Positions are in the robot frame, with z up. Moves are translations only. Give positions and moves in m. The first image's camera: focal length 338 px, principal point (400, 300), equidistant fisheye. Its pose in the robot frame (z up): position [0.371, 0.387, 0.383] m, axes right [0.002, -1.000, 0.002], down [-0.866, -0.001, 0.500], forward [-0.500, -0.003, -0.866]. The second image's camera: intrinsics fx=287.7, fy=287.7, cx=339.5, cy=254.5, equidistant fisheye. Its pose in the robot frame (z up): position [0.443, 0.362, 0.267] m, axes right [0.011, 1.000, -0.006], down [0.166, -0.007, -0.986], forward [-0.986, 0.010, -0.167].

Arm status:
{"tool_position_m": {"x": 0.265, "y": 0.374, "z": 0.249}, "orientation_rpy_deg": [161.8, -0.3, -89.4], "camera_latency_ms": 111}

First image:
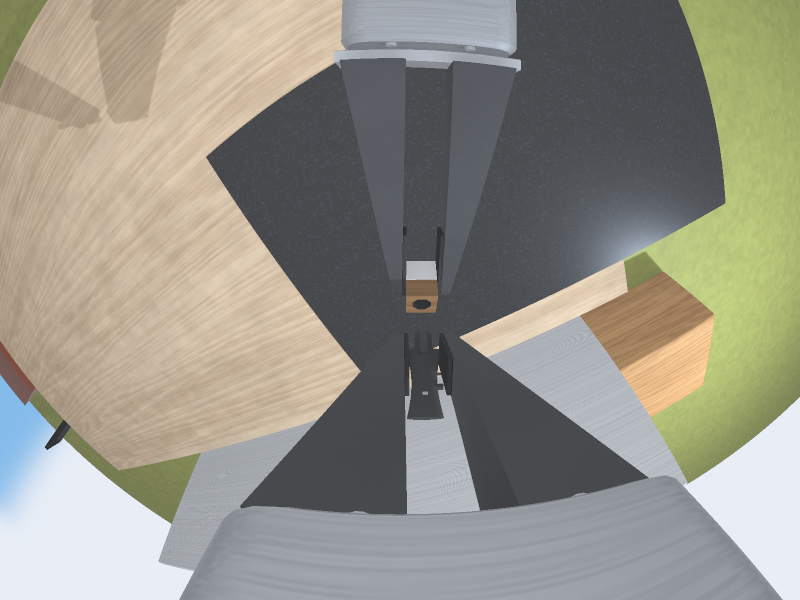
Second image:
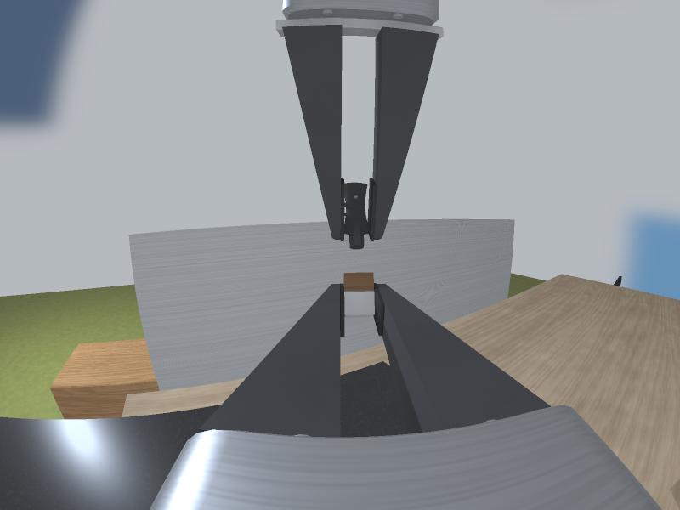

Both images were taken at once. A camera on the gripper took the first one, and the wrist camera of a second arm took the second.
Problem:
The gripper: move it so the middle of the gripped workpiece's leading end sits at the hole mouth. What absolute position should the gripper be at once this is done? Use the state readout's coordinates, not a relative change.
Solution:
{"x": 0.273, "y": 0.374, "z": 0.233}
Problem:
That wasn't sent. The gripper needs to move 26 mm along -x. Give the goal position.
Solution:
{"x": 0.239, "y": 0.374, "z": 0.249}
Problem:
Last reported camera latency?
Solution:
111 ms
